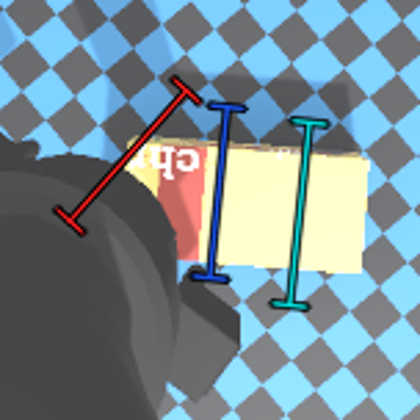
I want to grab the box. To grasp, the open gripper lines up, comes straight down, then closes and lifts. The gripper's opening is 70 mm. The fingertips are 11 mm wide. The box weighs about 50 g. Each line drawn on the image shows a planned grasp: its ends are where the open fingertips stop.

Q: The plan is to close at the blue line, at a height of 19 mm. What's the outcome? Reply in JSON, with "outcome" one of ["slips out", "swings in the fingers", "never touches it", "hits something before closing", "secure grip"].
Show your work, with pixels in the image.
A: Open fingertips: (209, 277) and (227, 107)
Way in: clear.
The fingers overlap it by 29 mm from their tips.
Width at the pads: 43 mm
Once gripped, the pads press on it head-on.
Weight: about 50 g
Center of mass: (243, 201), 11 mm horizontally from the middle of where it's gripped
The pads can hold that.
Answer: {"outcome": "secure grip"}
